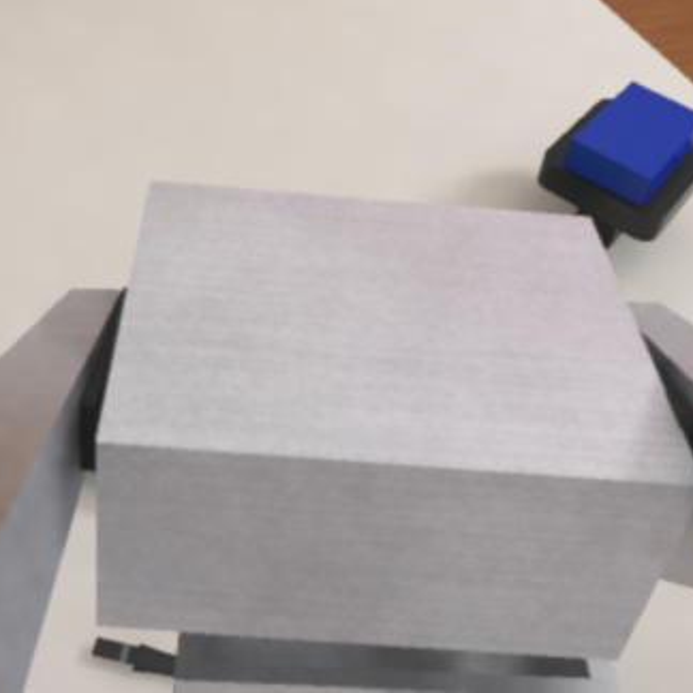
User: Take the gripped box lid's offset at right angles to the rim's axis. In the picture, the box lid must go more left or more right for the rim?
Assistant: More right
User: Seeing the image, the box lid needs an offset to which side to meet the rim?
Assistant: The right
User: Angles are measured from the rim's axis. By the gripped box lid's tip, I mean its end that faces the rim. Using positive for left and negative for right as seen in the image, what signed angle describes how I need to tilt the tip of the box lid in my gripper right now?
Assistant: -2.1°
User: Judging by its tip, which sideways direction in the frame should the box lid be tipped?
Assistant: Right
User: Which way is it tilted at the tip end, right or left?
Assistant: left
